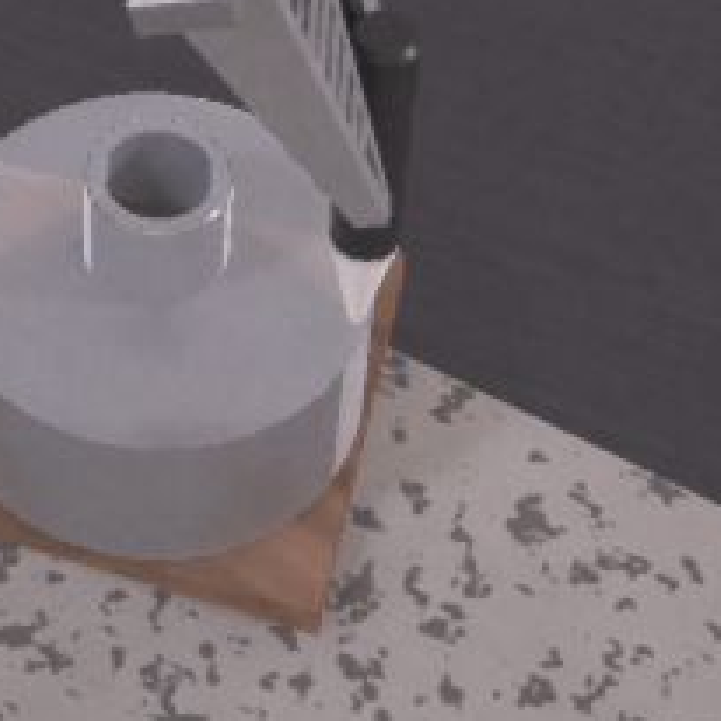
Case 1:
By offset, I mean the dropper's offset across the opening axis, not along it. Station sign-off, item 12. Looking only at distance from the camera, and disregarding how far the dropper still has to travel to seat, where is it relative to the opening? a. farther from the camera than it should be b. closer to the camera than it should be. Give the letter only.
b
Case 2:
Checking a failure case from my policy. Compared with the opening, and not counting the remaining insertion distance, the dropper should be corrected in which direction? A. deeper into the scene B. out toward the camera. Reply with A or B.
A
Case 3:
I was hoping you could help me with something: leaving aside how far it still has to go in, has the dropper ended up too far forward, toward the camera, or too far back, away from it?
forward
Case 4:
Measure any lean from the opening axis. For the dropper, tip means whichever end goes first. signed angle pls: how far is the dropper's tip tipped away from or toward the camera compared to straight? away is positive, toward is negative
-3°
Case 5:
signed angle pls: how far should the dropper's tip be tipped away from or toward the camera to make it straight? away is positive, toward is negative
+3°
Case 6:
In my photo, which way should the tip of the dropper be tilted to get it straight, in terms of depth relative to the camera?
Away from the camera
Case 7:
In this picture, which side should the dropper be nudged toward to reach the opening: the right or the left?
It should be nudged toward the left.
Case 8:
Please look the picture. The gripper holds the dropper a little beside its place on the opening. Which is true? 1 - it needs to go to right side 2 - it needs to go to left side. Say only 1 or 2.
2
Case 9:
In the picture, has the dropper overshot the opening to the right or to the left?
It has overshot to the right.
